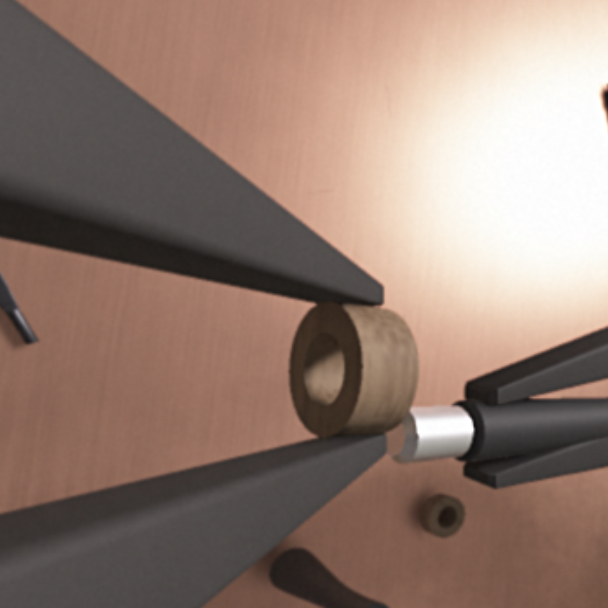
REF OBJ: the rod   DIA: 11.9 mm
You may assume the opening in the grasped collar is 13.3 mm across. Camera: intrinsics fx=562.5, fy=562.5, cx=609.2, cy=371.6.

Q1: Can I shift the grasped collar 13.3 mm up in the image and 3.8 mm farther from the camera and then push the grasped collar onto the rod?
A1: Not yet. That move goes the wrong way. Shift the grasped collar 13.3 mm down in the image and 3.8 mm farther from the camera. Then push it straight on.

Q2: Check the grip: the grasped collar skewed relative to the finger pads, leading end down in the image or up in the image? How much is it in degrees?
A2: Down, 2°
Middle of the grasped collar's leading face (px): [380, 370]
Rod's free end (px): [393, 436]
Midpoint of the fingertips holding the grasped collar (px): [360, 369]
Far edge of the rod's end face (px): [381, 436]
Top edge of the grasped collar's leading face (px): [380, 309]
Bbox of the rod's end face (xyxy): [381, 417, 404, 455]
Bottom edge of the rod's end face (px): [393, 455]
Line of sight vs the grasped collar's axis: 56°
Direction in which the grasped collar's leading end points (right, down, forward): [0.56, 0.02, 0.83]
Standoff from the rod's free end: 5.4 mm
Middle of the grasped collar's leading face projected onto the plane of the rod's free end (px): [404, 371]
